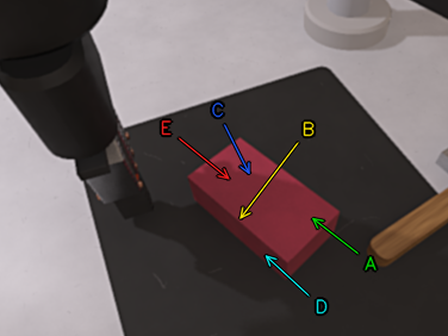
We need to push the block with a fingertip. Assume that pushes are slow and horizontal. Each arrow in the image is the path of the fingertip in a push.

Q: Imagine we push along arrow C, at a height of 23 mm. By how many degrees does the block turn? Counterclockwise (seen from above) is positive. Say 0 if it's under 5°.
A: 0
